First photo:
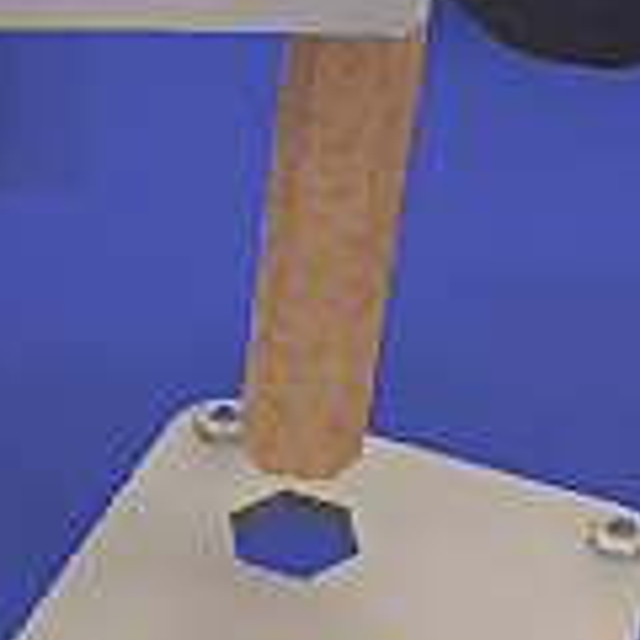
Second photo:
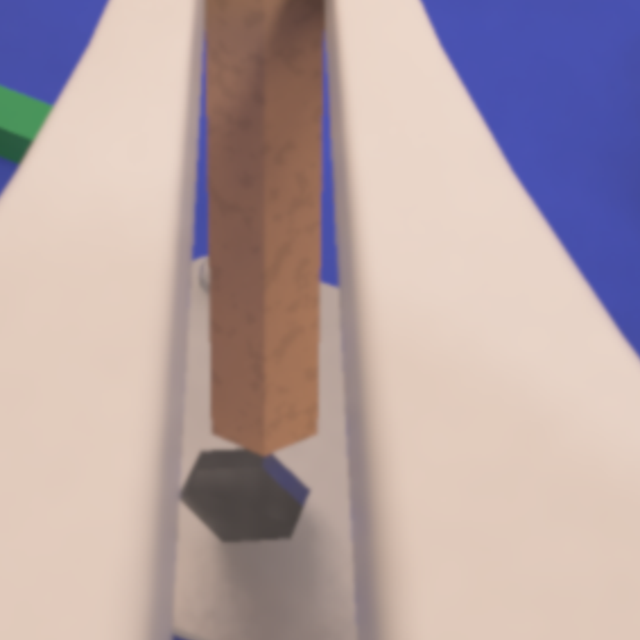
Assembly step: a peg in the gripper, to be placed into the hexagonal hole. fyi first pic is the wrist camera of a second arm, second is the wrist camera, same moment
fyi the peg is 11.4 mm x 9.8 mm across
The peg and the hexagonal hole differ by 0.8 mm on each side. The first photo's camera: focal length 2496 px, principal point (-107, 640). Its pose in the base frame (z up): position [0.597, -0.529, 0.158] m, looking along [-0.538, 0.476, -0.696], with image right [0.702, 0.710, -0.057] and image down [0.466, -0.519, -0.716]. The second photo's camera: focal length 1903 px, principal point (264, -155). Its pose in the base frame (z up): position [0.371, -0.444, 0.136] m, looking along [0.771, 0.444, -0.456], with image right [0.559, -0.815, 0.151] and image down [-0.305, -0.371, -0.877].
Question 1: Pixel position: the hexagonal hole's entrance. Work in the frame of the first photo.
(293, 533)

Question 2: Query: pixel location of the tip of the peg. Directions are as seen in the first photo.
(298, 450)

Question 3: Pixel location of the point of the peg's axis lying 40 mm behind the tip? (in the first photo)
(355, 37)

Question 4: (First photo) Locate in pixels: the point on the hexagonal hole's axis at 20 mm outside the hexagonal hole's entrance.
(305, 366)

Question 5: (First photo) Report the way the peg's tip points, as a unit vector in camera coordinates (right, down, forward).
[-0.02, 0.81, 0.59]

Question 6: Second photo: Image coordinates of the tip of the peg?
(264, 412)

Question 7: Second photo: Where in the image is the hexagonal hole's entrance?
(244, 493)

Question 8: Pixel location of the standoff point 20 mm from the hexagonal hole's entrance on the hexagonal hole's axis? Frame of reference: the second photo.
(276, 334)

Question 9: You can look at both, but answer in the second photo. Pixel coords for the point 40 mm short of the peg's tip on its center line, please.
(264, 40)

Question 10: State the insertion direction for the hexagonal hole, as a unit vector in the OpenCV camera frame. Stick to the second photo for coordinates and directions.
[-0.15, 0.88, 0.46]

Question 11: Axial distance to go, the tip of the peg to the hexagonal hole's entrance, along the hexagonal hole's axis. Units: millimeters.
10.5 mm

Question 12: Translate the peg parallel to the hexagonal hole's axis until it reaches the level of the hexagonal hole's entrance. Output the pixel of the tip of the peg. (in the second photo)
(248, 494)

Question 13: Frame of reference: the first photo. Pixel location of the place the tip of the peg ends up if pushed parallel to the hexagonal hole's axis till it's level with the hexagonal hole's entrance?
(292, 535)

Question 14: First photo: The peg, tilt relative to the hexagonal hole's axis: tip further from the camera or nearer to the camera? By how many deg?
Nearer, 9°

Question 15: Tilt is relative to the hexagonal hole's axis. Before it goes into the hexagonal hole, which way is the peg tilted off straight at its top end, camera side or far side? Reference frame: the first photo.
Far side

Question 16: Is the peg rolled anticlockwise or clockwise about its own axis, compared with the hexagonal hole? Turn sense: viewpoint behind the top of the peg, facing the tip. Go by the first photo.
Anticlockwise

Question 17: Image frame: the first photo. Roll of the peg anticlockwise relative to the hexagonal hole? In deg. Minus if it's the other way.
+18

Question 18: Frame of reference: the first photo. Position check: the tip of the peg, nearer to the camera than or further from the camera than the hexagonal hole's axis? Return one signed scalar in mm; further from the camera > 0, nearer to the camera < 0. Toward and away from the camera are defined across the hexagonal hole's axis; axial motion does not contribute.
-0.3

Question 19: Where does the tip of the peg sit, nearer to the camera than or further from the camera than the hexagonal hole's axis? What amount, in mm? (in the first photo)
Nearer, 0.3 mm
